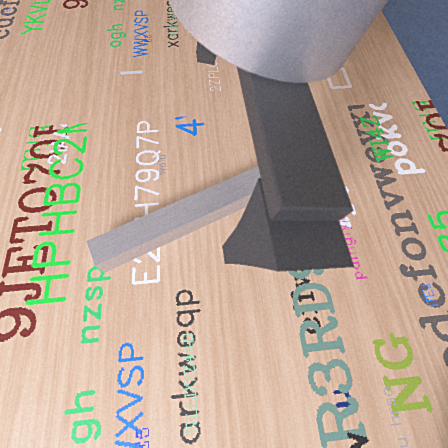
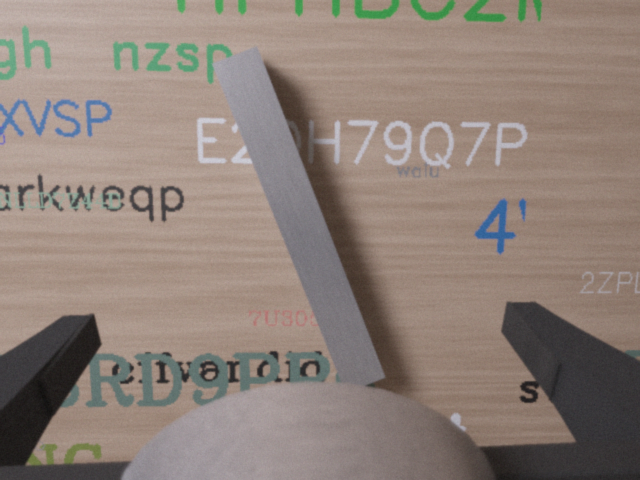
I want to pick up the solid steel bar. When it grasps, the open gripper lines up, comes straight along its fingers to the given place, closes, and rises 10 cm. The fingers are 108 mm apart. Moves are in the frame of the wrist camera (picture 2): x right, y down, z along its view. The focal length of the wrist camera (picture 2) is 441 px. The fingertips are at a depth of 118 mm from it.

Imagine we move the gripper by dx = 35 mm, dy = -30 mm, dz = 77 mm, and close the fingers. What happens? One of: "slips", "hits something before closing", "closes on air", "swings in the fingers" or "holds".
holds
